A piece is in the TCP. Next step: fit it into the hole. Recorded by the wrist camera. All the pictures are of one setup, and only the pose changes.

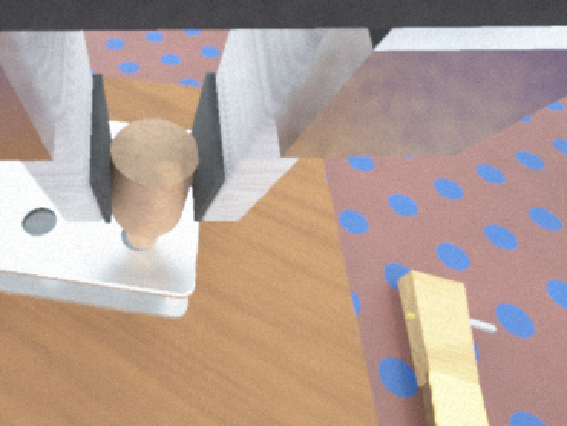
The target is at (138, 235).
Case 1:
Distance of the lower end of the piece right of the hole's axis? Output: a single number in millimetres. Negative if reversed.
+1.4

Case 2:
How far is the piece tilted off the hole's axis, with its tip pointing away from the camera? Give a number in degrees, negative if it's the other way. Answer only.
+3

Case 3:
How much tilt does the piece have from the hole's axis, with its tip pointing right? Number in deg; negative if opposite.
-3

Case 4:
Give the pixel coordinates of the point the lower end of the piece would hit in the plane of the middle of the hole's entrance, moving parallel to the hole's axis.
(142, 236)

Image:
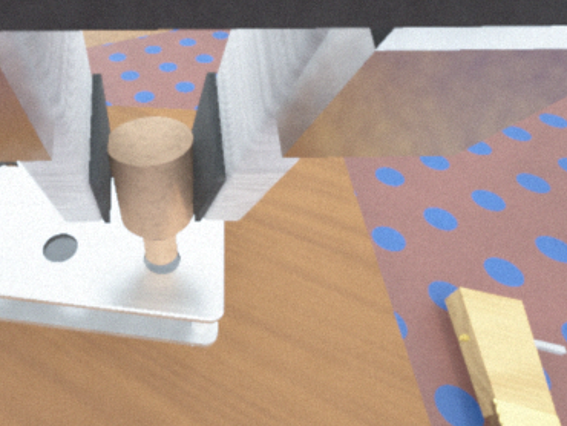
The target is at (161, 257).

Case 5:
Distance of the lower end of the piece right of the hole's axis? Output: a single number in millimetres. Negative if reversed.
-0.2

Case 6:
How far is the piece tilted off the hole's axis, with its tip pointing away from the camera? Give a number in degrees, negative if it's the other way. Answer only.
-5

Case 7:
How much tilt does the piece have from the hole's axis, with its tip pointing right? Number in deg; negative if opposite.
+4

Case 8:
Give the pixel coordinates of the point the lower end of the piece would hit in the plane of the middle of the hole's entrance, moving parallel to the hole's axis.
(161, 256)

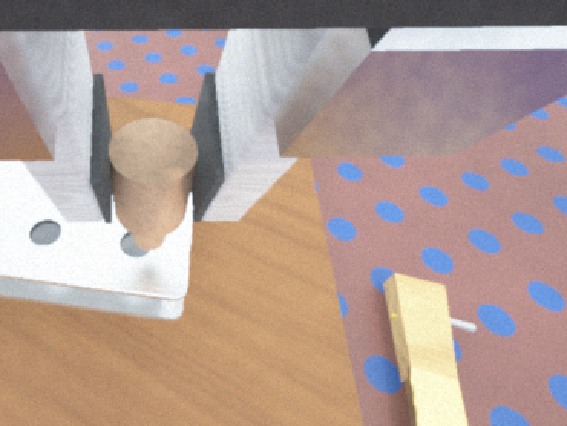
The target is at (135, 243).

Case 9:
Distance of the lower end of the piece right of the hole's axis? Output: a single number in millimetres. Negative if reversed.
+4.6

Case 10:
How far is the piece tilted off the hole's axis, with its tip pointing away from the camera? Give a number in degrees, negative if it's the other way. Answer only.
+4

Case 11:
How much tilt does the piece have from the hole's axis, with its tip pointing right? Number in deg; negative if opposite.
0

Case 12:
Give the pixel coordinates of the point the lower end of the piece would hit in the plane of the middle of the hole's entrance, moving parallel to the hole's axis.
(148, 255)

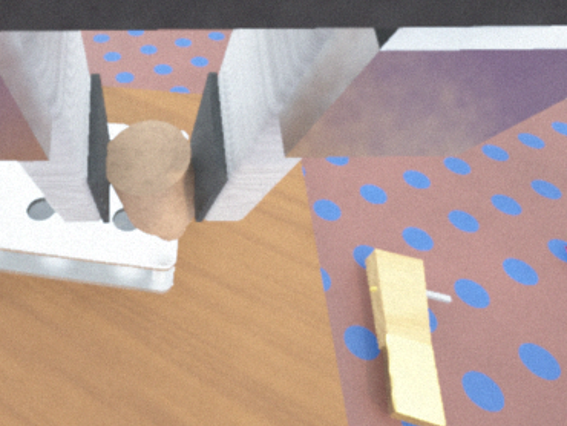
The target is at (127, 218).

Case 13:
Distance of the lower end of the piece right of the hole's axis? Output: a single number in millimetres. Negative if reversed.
+14.6

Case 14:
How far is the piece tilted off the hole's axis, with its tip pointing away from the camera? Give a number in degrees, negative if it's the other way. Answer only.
+11

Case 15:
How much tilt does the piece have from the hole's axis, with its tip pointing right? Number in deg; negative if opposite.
+11

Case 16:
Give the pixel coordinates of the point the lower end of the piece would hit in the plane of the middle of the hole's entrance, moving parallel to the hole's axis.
(167, 247)

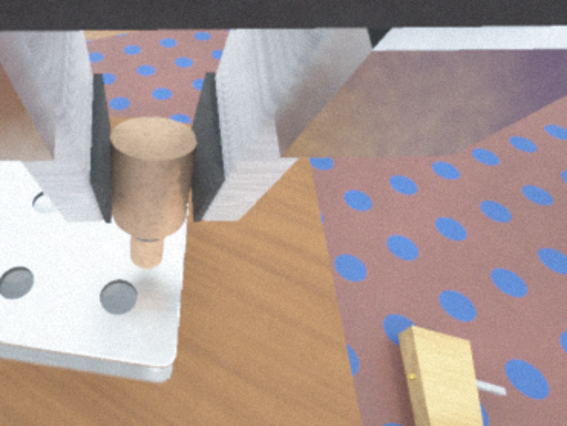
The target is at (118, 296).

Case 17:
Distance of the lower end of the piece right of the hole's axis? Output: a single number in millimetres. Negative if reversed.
+9.2

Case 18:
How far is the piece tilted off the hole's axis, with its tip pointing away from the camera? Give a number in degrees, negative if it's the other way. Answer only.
-12

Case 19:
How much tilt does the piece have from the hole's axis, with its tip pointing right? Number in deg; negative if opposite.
-3

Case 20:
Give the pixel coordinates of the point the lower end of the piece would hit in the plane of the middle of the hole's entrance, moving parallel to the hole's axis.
(146, 270)

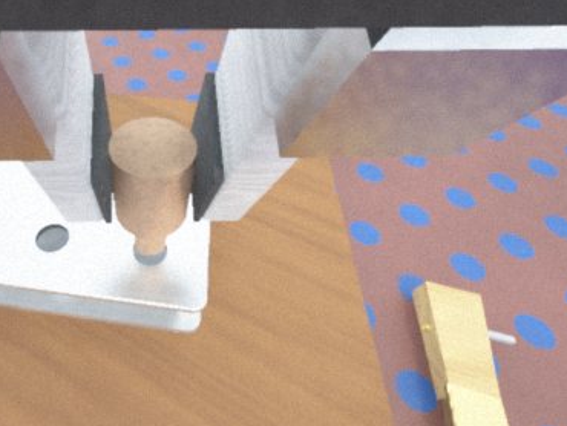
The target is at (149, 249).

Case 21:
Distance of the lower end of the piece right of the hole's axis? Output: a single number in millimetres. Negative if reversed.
0.0

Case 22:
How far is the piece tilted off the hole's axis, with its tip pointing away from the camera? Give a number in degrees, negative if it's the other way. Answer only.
0

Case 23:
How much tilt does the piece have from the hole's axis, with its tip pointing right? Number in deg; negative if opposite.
0

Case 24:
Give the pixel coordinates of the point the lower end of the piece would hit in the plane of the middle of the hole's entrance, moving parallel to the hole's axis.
(149, 249)

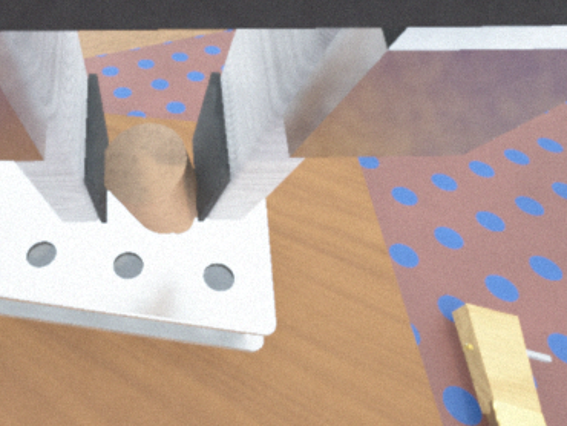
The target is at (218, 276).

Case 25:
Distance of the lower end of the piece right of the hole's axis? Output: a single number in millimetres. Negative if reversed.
-17.4

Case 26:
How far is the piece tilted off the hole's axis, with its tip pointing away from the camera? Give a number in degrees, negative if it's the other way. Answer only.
+20

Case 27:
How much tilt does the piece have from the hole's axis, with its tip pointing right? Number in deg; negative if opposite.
+12

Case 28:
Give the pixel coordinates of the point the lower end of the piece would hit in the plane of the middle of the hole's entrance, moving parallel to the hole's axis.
(174, 255)

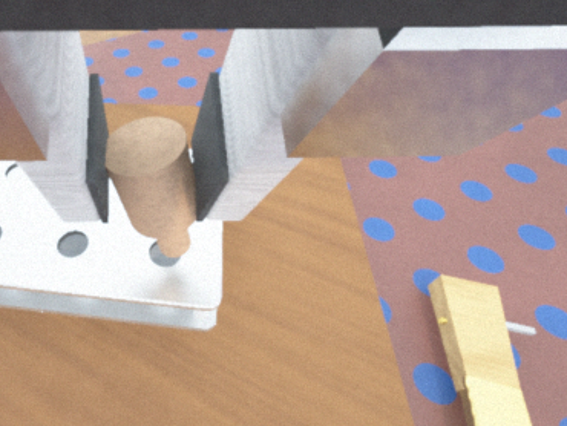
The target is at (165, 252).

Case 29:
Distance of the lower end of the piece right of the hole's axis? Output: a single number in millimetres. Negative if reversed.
+3.4

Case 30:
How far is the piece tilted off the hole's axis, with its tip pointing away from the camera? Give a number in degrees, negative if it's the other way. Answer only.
-2

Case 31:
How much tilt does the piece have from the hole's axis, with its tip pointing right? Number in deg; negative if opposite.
+11

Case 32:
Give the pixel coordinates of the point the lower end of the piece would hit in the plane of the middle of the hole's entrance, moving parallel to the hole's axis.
(175, 262)
